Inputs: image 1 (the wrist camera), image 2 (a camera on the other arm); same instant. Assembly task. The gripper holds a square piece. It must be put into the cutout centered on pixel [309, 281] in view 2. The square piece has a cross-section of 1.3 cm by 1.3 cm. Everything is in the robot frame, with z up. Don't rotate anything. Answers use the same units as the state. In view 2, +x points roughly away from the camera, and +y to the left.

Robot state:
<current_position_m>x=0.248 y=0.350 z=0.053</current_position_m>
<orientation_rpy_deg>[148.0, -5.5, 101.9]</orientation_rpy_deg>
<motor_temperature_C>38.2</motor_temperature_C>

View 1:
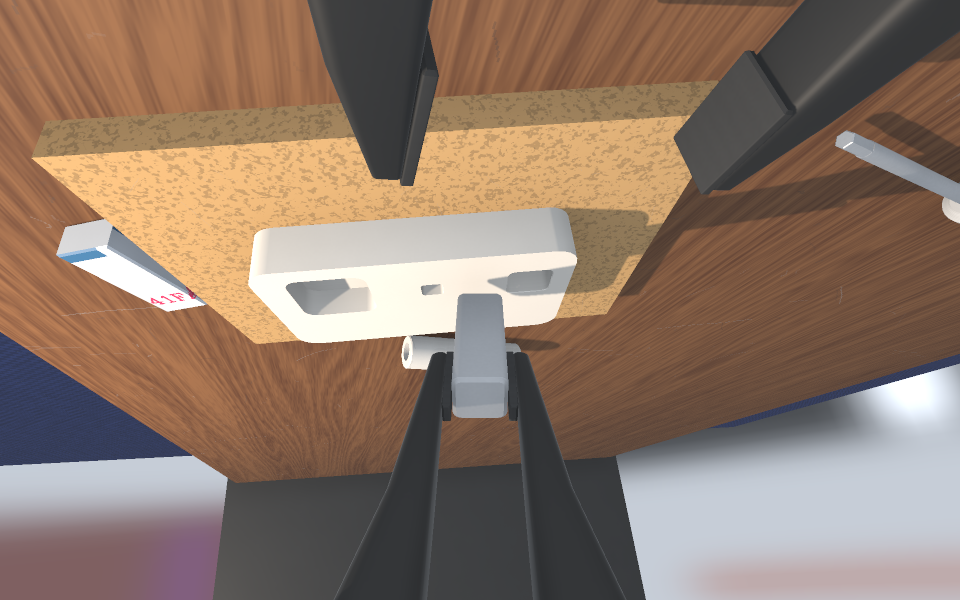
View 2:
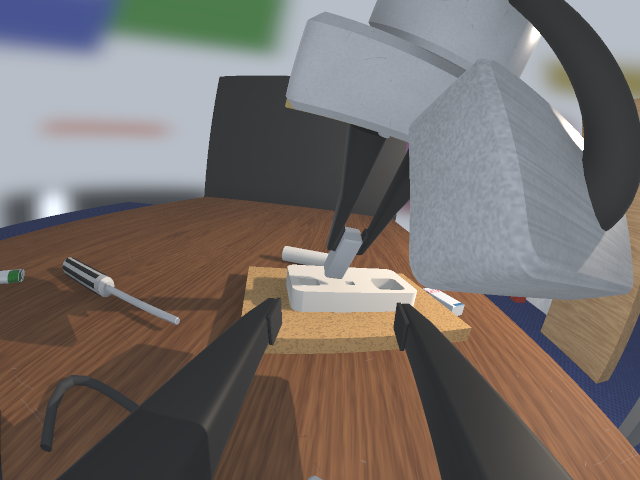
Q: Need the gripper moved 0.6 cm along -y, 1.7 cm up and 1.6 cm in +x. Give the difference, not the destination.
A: x=0.016 y=-0.006 z=0.017
